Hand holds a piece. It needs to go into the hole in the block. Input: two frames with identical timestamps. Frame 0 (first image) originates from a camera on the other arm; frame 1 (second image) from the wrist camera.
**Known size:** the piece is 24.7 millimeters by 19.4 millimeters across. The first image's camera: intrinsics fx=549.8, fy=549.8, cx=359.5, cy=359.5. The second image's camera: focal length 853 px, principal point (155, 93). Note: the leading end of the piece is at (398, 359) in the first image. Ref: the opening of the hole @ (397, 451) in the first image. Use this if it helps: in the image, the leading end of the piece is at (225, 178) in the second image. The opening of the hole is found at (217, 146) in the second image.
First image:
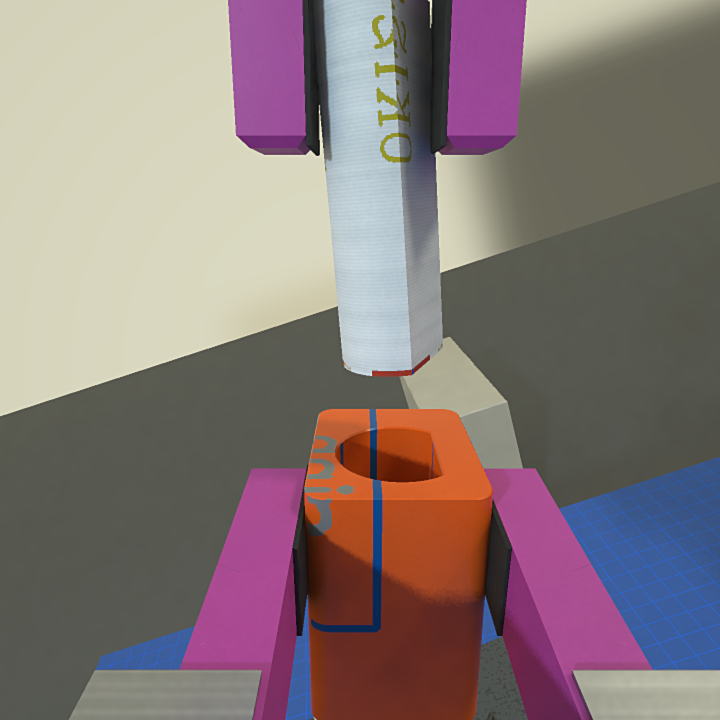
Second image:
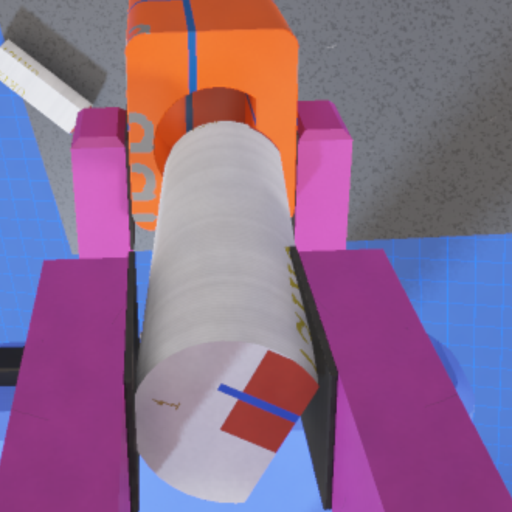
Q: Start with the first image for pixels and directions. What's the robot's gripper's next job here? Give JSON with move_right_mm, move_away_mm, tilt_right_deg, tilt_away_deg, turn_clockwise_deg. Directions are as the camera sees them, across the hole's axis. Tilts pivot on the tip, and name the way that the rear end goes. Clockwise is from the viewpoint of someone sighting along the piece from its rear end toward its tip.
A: {"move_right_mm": 0.3, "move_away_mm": -2.2, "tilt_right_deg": 5, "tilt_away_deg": 0, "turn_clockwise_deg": -26}
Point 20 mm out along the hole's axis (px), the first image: (399, 367)
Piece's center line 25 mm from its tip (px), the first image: (391, 244)
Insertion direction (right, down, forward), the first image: [0.00, 0.96, 0.28]
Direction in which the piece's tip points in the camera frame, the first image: [0.08, 0.96, 0.28]
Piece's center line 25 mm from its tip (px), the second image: (226, 240)
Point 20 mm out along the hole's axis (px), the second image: (224, 185)
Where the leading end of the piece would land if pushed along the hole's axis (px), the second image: (216, 137)
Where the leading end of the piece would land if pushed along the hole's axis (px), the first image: (396, 447)
